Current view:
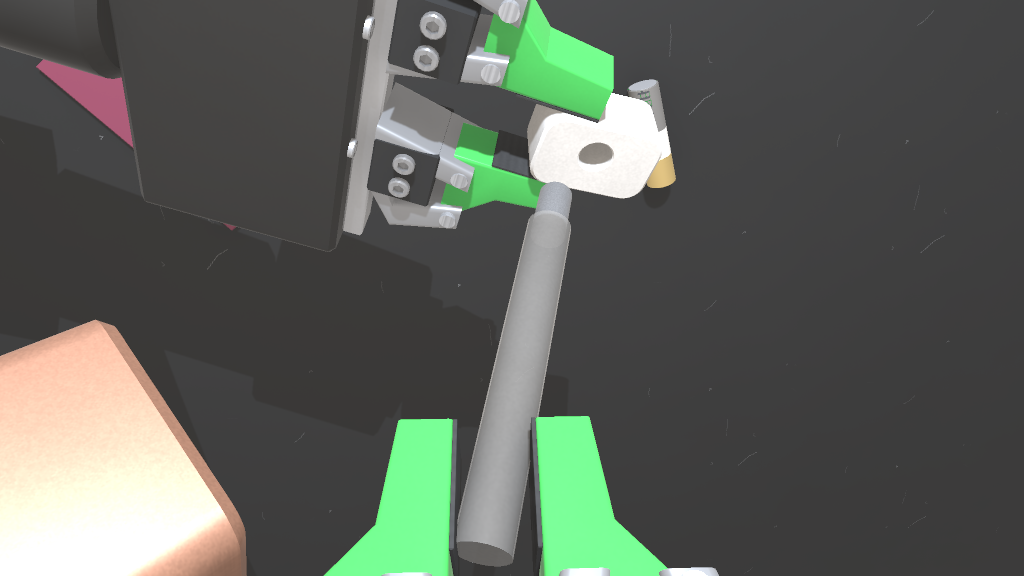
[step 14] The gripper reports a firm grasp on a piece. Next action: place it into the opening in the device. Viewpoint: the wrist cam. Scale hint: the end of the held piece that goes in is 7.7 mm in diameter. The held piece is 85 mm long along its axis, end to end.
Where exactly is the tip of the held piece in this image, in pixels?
(556, 193)
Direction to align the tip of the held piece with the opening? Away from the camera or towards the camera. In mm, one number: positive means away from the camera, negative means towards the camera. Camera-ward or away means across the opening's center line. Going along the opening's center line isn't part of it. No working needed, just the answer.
2.3
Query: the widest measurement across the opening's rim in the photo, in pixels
34
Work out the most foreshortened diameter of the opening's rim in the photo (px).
26
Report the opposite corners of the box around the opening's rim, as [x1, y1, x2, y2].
[579, 143, 612, 170]
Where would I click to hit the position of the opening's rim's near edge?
(594, 144)
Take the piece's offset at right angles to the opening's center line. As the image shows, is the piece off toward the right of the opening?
No
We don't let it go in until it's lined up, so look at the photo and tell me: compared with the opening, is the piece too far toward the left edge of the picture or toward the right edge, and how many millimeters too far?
Toward the left edge, 10.7 mm
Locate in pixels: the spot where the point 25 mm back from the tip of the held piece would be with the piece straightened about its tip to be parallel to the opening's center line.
(564, 272)
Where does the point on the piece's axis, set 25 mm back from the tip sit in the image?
(540, 270)
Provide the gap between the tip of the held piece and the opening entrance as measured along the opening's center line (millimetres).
13.7
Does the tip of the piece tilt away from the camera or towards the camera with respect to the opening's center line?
Away
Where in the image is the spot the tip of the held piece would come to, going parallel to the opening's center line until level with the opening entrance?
(552, 157)
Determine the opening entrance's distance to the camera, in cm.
17.2 cm
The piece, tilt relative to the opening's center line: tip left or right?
Right
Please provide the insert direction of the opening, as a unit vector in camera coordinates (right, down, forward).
[-0.03, -0.76, 0.65]
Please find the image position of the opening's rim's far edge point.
(597, 170)
